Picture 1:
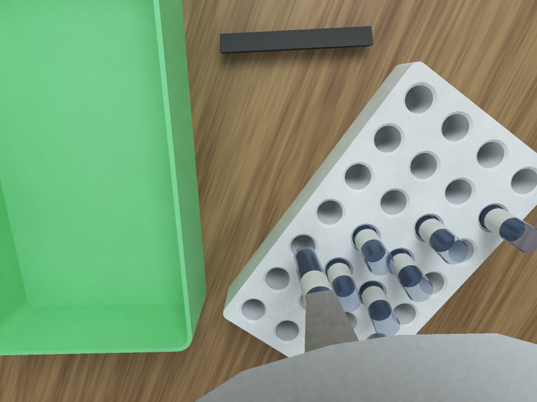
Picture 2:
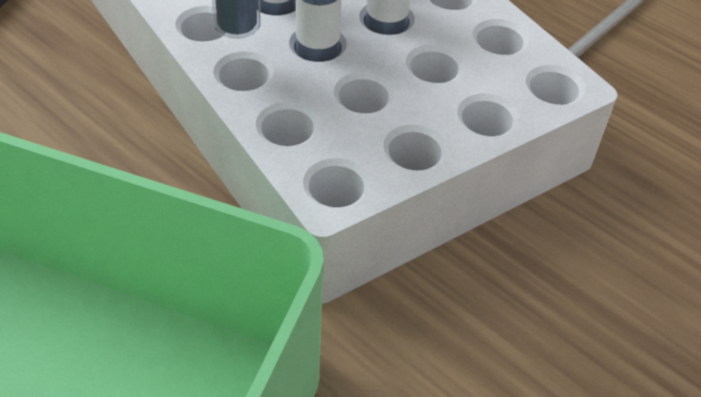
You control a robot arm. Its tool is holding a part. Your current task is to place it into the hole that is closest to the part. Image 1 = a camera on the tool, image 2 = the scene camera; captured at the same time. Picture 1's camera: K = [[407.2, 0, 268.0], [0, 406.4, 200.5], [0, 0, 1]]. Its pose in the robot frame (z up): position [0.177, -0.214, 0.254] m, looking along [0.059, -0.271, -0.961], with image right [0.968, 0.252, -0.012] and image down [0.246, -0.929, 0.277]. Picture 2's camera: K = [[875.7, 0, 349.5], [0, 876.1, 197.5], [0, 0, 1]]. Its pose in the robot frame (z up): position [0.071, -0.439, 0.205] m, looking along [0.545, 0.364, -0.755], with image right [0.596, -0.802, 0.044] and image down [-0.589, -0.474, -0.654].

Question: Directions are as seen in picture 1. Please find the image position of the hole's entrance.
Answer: [303, 247]

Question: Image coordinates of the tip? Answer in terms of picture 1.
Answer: [305, 257]

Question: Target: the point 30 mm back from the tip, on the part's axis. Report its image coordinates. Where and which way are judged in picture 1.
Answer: [313, 281]

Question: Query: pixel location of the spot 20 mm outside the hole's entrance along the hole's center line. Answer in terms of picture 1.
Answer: [305, 261]

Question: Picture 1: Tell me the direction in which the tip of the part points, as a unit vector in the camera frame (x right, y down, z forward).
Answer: [-0.05, -0.26, 0.96]

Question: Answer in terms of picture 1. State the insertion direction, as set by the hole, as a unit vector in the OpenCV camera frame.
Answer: [0.01, -0.28, 0.96]

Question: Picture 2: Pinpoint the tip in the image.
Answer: [237, 26]

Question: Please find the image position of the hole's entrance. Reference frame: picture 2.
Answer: [243, 70]

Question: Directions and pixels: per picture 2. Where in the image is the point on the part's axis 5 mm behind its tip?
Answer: [236, 11]

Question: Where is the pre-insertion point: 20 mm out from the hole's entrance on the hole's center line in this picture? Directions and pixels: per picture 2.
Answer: [240, 16]

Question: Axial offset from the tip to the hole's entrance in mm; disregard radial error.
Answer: 16 mm

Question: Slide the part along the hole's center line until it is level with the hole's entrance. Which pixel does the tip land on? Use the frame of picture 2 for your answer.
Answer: [240, 69]

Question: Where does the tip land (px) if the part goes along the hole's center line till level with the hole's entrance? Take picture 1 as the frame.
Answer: [303, 245]

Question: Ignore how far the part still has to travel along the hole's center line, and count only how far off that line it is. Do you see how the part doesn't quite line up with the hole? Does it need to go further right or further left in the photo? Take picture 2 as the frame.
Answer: It needs to go further right.

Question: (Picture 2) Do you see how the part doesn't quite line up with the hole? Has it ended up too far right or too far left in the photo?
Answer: It's ended up too far left.

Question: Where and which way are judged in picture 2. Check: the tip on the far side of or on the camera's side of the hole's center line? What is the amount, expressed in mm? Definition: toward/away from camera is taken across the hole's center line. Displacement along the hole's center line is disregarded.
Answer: 0 mm

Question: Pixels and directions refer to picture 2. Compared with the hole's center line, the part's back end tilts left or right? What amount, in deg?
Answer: Right, 1°

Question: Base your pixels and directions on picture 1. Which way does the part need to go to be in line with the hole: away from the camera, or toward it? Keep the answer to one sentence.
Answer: It needs to go away from the camera.

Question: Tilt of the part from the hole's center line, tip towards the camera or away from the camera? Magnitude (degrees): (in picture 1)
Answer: 0°
